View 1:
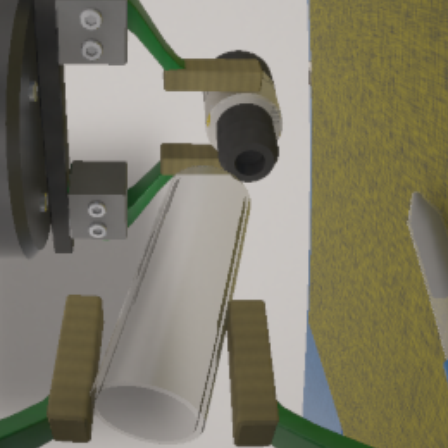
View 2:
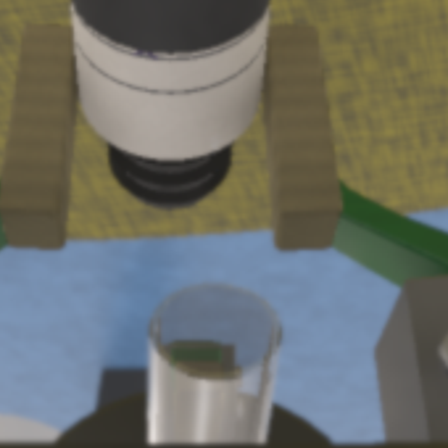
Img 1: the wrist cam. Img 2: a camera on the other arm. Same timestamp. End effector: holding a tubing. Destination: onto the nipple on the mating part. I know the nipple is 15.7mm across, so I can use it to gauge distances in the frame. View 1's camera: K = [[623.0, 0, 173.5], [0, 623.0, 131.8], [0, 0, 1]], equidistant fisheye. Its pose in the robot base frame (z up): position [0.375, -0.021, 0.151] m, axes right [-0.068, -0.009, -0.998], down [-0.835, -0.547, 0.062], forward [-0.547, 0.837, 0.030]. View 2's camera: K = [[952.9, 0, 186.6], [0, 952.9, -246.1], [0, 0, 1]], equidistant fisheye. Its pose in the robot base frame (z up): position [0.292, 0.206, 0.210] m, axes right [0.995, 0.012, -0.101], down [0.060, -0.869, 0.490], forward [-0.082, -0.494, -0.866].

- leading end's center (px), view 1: (208, 199)

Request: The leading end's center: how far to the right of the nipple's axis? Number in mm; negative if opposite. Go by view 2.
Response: 6.8

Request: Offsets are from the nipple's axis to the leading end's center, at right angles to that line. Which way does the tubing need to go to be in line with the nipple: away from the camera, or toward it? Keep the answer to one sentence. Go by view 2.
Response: It needs to go away from the camera.

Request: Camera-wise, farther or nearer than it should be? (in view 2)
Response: Nearer
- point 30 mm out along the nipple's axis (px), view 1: (262, 246)
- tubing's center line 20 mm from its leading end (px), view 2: (209, 406)
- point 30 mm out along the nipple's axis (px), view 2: (169, 284)
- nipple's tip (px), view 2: (169, 171)
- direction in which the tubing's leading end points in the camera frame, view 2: [0.03, -0.96, -0.29]
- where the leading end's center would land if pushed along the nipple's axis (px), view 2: (222, 247)
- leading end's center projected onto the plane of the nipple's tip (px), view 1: (205, 140)
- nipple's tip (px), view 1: (250, 163)

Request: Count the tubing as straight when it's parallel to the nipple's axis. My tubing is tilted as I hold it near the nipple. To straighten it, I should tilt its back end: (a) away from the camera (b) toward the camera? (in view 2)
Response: a

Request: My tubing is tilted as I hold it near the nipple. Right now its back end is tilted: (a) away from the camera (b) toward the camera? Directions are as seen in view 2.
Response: b
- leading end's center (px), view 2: (215, 328)
